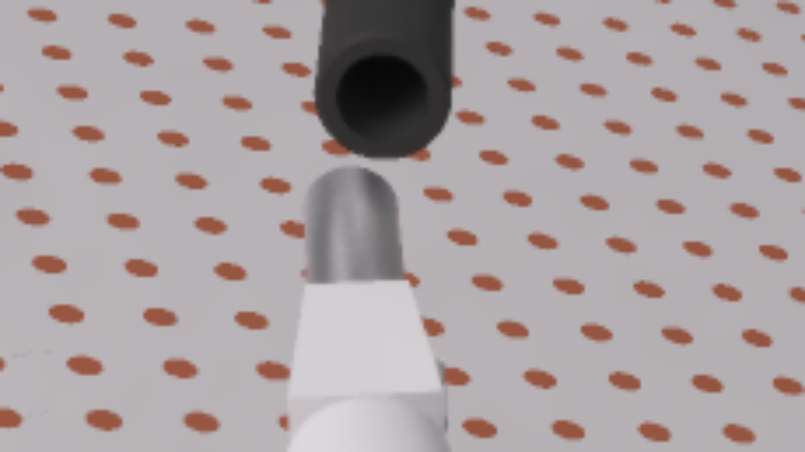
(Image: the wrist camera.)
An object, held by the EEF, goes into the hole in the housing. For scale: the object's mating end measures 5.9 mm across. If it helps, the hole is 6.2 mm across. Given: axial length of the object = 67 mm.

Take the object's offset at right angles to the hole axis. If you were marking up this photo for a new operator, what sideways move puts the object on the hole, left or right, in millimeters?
Right, 1.5 mm
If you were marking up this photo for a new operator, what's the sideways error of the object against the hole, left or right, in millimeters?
Left, 1.5 mm
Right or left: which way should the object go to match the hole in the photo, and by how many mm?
Right, 1.5 mm
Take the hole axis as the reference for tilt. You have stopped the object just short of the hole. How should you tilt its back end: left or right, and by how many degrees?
Left, 5°
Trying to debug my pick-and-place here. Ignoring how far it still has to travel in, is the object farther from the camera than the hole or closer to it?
Farther
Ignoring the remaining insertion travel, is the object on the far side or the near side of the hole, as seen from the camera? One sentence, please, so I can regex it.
It is on the far side.
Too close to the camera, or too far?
Too far.
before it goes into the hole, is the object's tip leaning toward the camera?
yes
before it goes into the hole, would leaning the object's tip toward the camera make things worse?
yes
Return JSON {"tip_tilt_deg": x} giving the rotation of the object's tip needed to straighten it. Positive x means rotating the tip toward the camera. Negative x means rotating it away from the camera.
{"tip_tilt_deg": -6}
